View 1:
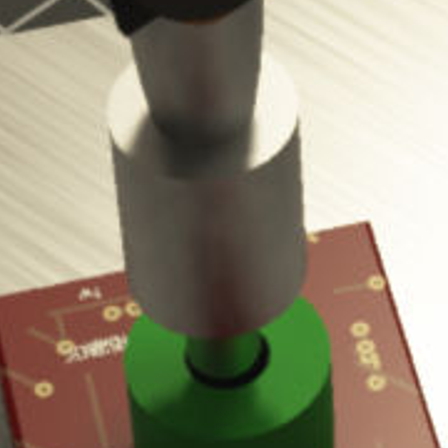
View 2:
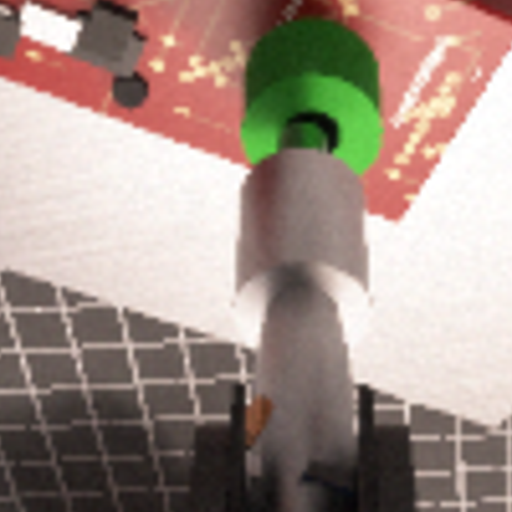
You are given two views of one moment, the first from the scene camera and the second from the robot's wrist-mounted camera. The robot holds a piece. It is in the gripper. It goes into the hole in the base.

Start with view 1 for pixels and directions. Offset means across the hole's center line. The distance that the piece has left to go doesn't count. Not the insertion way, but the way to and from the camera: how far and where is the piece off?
1.8 mm too close to the camera
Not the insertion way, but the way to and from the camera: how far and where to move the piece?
1.8 mm farther from the camera
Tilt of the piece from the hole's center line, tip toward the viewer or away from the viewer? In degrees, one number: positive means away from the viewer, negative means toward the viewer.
0
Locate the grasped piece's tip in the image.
(223, 352)
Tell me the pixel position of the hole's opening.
(227, 354)
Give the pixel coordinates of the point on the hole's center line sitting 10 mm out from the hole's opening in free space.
(221, 282)
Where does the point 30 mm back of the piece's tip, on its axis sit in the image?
(204, 121)
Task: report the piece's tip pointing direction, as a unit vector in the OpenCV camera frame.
[0.00, 0.66, 0.75]
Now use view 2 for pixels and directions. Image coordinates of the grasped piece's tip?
(301, 140)
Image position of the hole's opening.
(312, 135)
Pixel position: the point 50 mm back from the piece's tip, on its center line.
(302, 436)
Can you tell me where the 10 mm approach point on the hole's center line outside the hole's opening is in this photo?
(312, 184)
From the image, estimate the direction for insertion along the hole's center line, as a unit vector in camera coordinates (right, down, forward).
[-0.02, -0.73, 0.68]
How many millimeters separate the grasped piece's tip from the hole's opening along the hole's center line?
2.7 mm
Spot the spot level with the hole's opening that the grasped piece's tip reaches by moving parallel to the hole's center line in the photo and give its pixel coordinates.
(301, 127)
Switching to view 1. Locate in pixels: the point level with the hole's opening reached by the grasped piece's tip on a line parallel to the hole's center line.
(225, 371)
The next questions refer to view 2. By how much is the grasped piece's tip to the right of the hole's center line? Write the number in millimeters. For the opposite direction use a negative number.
-1.3
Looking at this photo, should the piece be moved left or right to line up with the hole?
It should be moved right.
